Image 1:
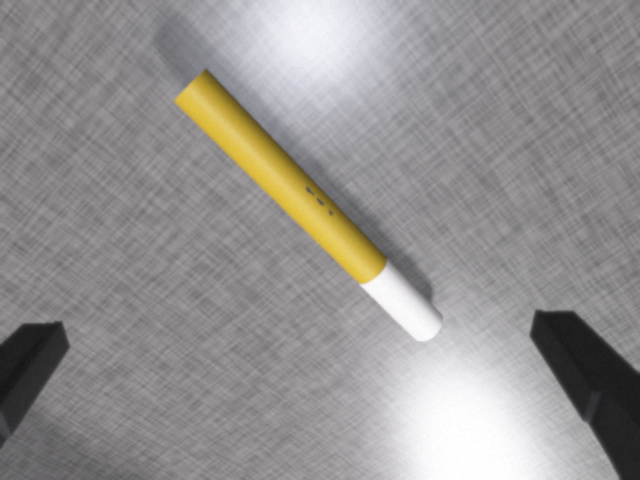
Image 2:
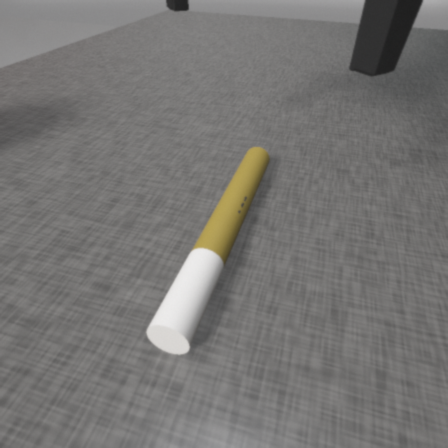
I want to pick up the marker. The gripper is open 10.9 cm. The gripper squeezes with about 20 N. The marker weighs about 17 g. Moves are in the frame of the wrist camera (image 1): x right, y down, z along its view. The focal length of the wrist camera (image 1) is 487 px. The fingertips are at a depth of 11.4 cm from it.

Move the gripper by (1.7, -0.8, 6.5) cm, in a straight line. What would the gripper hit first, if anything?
Nothing

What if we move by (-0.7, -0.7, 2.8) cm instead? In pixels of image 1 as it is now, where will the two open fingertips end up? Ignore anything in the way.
(94, 291) and (467, 282)
